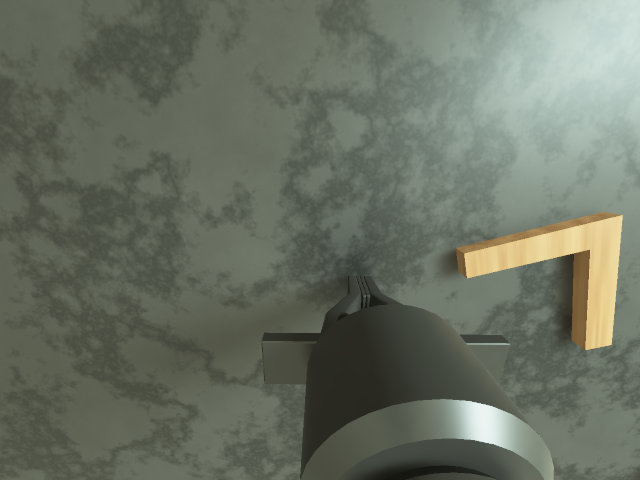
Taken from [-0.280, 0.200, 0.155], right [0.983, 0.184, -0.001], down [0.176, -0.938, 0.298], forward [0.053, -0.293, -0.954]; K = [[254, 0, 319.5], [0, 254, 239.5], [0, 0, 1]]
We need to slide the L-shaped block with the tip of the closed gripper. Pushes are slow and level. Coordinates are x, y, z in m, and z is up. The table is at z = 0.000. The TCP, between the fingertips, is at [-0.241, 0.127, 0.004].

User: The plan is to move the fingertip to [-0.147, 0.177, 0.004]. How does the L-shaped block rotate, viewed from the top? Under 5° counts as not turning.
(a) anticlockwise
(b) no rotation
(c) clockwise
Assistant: c

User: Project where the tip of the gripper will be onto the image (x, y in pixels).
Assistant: [524, 239]

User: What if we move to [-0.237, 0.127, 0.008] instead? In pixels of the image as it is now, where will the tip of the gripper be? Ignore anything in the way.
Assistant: [365, 289]

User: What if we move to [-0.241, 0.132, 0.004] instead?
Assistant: [360, 279]

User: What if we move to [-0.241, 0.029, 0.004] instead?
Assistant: [330, 398]
